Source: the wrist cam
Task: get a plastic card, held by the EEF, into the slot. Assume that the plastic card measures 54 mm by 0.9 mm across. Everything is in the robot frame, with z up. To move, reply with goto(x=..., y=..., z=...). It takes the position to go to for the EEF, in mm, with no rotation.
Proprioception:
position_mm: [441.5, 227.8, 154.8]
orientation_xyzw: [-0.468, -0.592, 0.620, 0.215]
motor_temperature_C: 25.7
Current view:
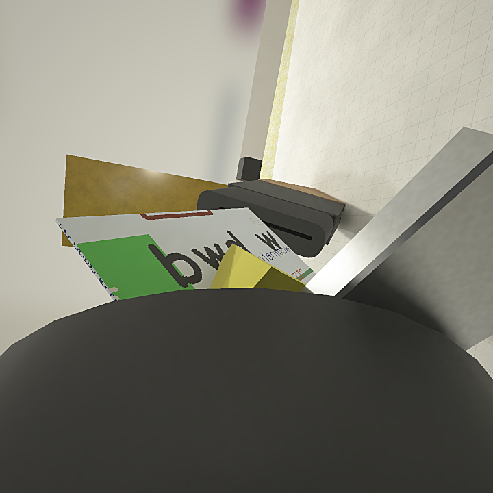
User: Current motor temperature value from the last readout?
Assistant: 25.7 C
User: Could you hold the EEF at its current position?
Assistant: goto(x=441.5, y=227.8, z=154.8)
